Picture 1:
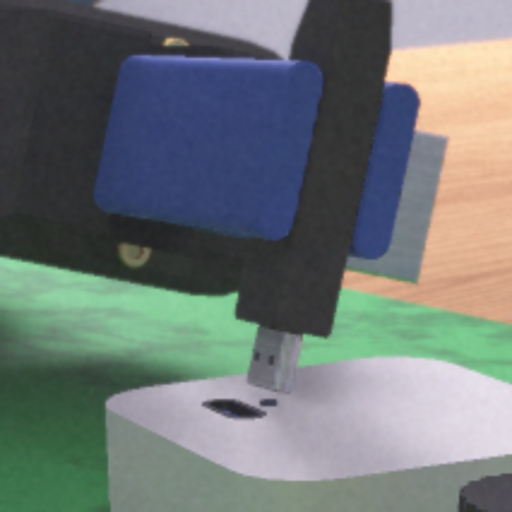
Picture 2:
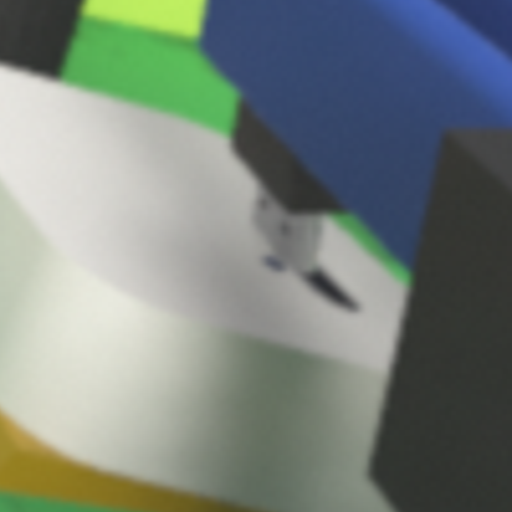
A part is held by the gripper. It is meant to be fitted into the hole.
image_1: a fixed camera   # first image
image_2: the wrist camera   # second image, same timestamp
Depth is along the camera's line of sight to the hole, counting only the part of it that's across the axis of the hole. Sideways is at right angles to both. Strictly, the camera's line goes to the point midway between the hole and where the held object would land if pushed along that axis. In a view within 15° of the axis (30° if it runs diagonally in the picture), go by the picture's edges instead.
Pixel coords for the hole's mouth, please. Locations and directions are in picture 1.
x=233, y=409

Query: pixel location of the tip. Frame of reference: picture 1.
x=268, y=389

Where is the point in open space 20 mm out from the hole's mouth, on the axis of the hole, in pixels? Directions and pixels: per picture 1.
x=226, y=236

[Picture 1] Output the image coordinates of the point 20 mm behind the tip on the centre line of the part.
x=304, y=216

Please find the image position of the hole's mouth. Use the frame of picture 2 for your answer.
x=314, y=276

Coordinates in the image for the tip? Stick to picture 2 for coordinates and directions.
x=281, y=246

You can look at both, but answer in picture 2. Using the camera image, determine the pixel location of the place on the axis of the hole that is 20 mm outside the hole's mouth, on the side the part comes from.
x=406, y=90

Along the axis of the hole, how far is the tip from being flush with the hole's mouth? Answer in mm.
1.9 mm

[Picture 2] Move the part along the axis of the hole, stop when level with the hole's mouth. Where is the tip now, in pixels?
x=273, y=263

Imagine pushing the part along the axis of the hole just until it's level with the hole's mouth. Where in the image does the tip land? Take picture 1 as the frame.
x=268, y=405

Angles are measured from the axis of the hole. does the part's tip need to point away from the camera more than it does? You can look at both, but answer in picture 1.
yes

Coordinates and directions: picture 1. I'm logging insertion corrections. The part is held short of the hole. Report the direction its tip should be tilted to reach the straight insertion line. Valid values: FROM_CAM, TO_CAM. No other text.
FROM_CAM

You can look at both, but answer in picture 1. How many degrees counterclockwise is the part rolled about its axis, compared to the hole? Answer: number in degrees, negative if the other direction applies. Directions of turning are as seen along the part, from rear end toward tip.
-1

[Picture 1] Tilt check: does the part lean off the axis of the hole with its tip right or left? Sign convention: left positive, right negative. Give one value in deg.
14

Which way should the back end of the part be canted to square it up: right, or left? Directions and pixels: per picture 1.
It should be canted left.
